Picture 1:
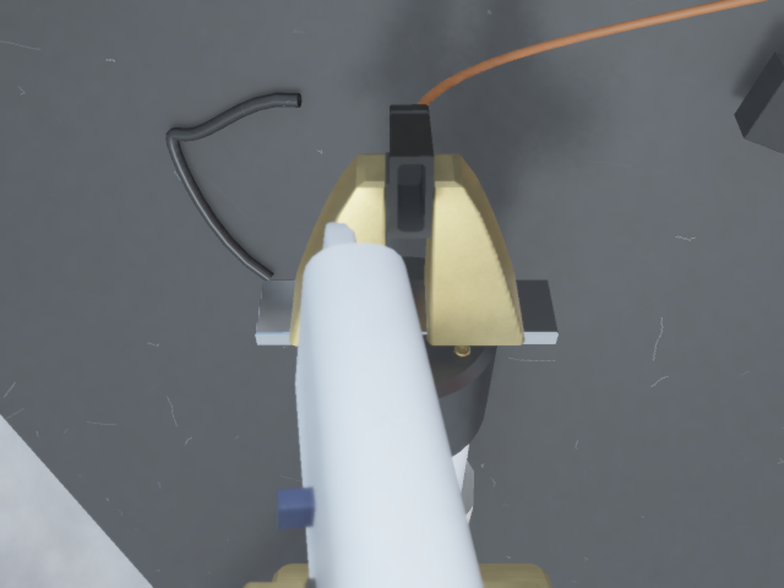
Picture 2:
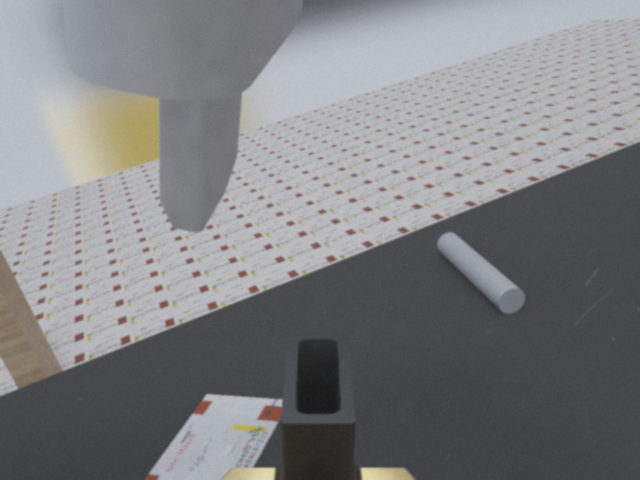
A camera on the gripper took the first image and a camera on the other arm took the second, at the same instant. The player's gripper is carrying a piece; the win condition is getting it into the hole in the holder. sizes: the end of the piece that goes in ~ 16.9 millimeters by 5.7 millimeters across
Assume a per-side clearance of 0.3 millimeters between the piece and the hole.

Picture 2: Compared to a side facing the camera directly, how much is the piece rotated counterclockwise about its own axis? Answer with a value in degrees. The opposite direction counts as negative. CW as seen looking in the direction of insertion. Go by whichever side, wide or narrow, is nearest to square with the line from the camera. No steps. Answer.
-16

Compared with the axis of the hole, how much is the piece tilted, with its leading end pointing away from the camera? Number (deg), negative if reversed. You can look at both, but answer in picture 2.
10

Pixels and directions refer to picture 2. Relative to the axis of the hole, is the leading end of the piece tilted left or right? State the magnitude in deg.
Left, 8°

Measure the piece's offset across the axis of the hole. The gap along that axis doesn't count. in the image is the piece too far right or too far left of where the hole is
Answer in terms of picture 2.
too far left

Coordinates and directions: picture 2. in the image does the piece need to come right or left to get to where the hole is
right

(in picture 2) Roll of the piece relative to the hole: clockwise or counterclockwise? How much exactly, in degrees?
Clockwise, 8°

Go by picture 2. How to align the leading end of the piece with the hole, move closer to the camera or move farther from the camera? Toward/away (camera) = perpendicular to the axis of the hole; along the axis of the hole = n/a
Closer

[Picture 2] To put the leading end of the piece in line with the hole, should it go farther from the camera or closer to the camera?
Closer
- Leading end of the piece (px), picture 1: (334, 246)
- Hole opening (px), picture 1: (411, 199)
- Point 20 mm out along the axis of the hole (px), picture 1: (413, 246)
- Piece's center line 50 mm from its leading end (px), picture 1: (366, 466)
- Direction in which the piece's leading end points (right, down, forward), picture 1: [-0.15, -0.71, 0.69]
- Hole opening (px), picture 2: (318, 373)
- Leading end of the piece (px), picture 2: (200, 207)
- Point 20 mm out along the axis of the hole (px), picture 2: (318, 252)
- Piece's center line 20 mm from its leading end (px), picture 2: (206, 60)
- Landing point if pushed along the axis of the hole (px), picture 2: (214, 359)
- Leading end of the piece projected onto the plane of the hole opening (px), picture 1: (341, 186)
